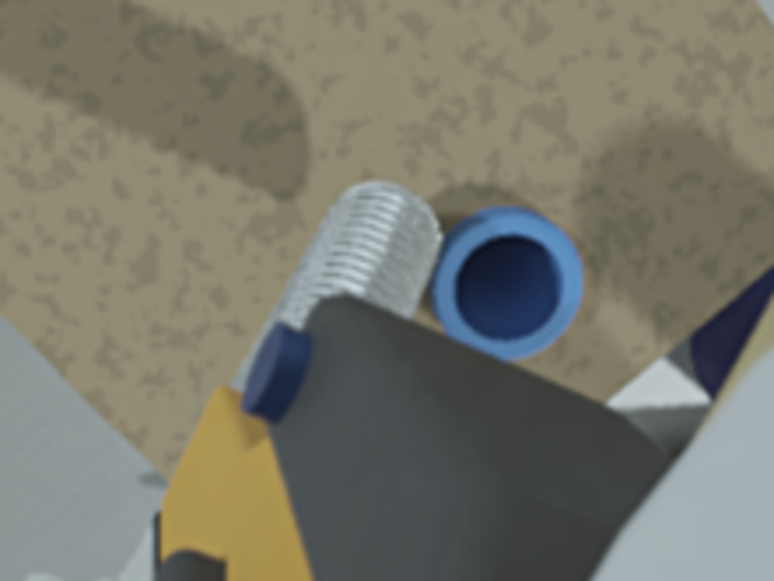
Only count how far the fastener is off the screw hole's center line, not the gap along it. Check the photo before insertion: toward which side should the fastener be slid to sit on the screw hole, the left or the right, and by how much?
The right, 15 mm
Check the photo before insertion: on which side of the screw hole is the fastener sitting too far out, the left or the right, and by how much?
The left, 15 mm
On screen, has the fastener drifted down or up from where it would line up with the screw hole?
Up
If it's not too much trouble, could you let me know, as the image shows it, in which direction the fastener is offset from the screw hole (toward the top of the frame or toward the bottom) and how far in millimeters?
Toward the top of the frame, 8 mm
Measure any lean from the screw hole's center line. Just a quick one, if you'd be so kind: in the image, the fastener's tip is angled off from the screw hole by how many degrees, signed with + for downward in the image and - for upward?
-14°
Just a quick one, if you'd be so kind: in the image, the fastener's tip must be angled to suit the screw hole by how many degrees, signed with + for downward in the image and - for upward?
+14°
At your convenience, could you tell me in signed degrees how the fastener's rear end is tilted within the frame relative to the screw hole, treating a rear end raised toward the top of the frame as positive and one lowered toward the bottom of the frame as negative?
-14°
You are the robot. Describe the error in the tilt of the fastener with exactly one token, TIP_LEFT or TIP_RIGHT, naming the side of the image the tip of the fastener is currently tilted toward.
TIP_RIGHT
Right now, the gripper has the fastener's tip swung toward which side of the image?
Right
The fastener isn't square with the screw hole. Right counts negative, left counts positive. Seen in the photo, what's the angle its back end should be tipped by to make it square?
-21°
